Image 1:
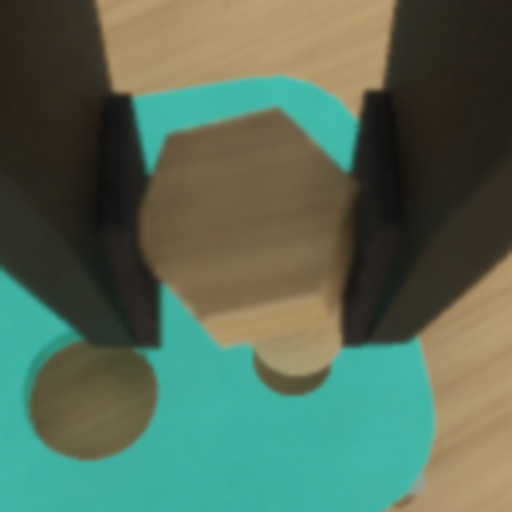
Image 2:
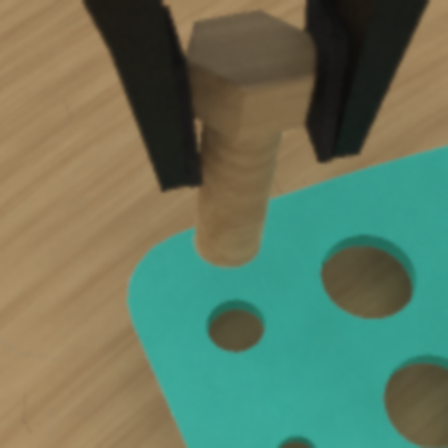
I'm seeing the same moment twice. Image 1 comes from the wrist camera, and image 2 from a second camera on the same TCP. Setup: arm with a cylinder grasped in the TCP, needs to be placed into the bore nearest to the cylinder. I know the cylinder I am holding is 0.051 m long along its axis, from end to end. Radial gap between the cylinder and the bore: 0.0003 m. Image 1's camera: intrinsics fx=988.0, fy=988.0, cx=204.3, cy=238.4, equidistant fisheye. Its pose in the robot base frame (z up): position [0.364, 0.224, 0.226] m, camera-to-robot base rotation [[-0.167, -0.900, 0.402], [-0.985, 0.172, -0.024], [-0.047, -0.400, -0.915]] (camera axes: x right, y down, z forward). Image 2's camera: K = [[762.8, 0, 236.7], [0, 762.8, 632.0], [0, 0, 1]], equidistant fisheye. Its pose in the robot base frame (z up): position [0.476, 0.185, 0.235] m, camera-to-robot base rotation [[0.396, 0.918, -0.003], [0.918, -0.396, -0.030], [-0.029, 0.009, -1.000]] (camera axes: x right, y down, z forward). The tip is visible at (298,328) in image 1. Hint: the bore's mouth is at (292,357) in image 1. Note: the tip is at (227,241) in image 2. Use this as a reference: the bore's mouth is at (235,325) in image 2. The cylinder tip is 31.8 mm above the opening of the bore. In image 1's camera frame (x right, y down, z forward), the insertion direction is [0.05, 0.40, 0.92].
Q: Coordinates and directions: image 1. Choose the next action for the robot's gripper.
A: Swing the cylinder's tail end 7 degrees right and 8 degrees away from the camera, pivoting on its tip. Move the cylinder 5 mm away from the camera. Then slide it straight in.
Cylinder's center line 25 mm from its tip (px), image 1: (276,282)
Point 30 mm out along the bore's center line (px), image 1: (300,295)
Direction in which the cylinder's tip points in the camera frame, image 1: [0.19, 0.29, 0.94]
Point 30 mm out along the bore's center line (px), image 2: (230,269)
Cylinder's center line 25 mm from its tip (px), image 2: (238,157)
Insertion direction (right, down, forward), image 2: [0.03, -0.01, 1.00]
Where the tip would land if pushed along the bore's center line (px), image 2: (232,305)
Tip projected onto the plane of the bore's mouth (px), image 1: (289,388)
